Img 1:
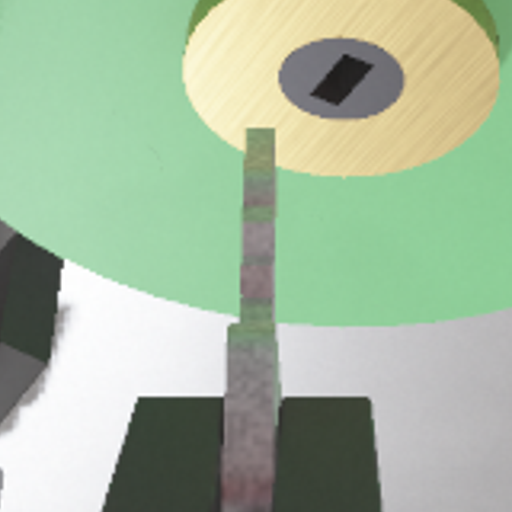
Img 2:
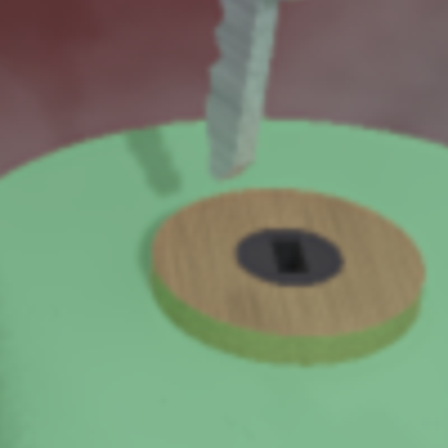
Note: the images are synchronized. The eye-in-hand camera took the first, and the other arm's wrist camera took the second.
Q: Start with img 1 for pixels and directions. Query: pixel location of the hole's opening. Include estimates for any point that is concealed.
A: [341, 80]

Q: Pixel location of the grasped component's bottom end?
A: [260, 134]

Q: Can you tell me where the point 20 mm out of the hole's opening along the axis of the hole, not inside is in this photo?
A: [334, 244]

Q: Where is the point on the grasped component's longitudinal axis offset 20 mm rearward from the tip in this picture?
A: [257, 319]

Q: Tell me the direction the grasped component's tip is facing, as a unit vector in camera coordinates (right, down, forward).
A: [-0.03, -0.75, 0.66]

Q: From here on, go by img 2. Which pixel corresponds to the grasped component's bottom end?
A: [222, 175]

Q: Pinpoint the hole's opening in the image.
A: [289, 256]

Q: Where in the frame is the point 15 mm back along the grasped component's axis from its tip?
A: [240, 53]

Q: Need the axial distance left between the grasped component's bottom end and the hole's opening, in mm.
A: 11

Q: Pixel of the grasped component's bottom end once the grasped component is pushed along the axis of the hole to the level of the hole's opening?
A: [216, 256]

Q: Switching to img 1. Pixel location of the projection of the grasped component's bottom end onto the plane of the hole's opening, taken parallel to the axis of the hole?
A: [267, 50]

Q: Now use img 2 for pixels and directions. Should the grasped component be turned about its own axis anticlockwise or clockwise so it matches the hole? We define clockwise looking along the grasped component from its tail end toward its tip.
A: clockwise

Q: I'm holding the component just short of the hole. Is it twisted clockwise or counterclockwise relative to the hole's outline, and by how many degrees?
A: Counterclockwise, 30 degrees.

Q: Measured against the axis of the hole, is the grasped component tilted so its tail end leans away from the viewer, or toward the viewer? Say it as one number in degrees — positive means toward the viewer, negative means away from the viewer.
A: -1

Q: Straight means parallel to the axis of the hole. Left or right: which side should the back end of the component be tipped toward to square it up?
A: Left

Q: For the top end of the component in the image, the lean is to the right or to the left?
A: right

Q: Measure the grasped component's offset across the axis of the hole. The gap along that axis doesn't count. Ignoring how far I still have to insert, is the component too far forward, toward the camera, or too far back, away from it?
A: It's too far forward.

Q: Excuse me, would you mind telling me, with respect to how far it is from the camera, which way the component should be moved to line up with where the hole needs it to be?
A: Farther from the camera

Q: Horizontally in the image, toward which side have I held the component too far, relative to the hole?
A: The left.
